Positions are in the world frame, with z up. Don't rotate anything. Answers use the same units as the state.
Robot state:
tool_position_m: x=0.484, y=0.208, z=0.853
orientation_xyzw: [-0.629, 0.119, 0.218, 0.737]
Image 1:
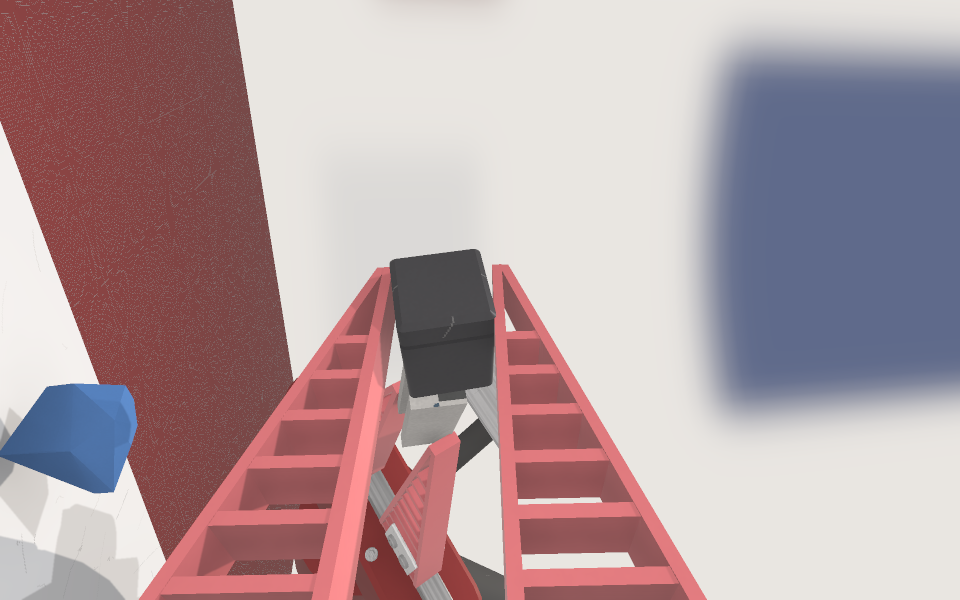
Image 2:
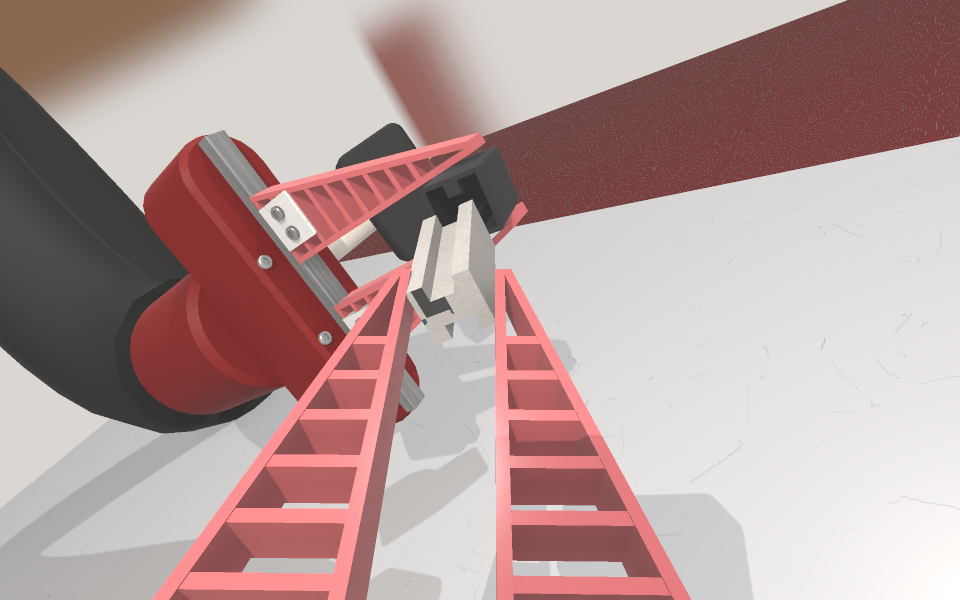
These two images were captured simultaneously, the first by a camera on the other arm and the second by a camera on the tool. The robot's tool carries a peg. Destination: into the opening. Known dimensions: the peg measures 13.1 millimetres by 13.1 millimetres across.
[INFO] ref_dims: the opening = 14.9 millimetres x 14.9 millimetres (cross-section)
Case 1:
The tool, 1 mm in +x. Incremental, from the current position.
x=0.001, y=0.000, z=0.000
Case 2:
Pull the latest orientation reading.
[-0.629, 0.119, 0.218, 0.737]
